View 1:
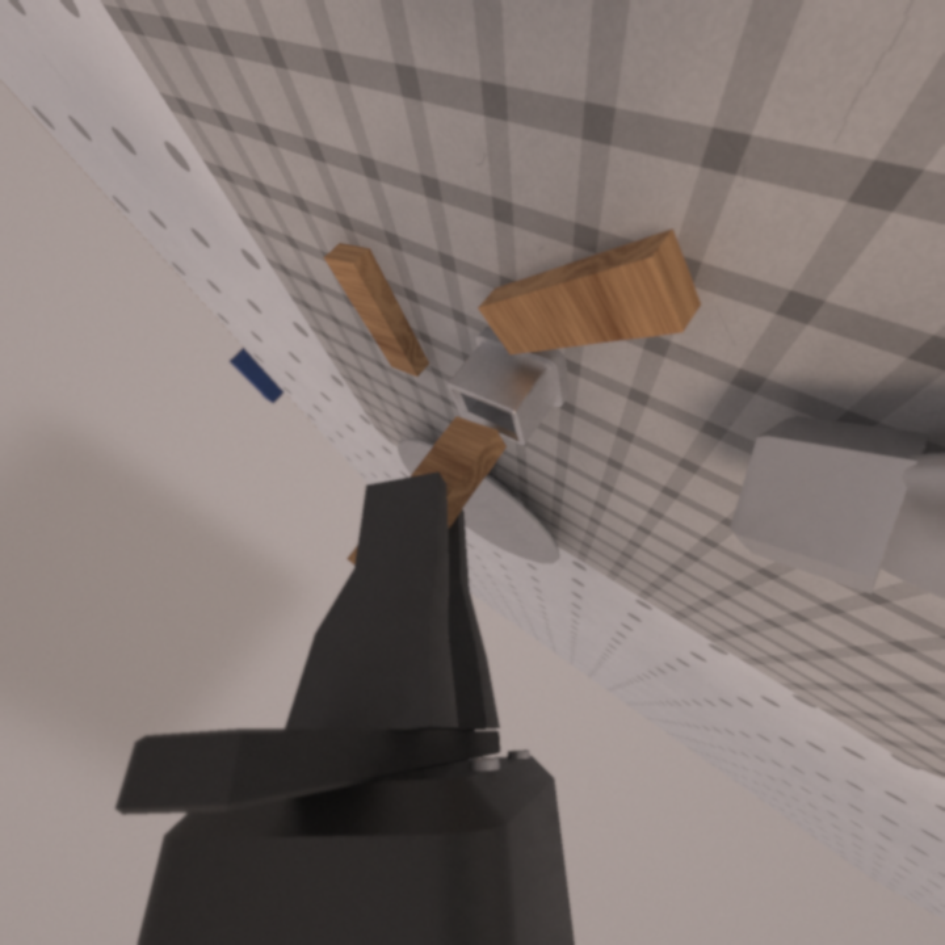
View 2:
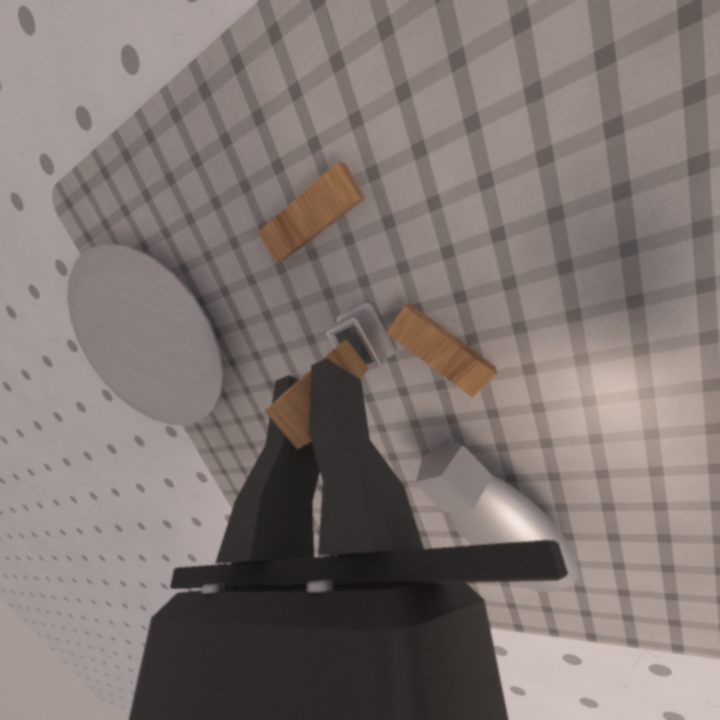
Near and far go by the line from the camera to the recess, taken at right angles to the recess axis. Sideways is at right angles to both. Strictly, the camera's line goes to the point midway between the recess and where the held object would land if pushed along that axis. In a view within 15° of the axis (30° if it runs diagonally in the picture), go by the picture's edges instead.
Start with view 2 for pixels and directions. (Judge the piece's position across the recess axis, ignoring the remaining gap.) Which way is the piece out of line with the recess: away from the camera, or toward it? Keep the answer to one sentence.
It is out of line away from the camera.
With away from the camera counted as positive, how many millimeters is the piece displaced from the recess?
0.7 mm
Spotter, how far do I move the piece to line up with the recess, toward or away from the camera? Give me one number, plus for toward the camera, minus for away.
+0.7 mm
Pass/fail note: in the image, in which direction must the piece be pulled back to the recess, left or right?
Left
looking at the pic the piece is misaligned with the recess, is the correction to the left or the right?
to the left
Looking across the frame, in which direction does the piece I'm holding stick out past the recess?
To the right.
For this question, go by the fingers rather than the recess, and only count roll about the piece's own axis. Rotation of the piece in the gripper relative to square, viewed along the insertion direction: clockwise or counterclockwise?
Counterclockwise
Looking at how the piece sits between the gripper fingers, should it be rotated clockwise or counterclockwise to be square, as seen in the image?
Clockwise
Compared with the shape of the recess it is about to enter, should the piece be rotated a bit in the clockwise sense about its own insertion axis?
Yes
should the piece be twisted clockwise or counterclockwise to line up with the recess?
clockwise
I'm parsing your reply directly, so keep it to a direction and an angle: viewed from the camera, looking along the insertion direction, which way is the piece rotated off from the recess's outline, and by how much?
counterclockwise 11°
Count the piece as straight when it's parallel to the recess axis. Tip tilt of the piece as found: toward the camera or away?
As found, the tip is tilted 2° toward the camera.
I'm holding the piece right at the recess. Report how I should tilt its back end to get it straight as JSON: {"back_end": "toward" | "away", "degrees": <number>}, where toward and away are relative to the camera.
{"back_end": "toward", "degrees": 2}
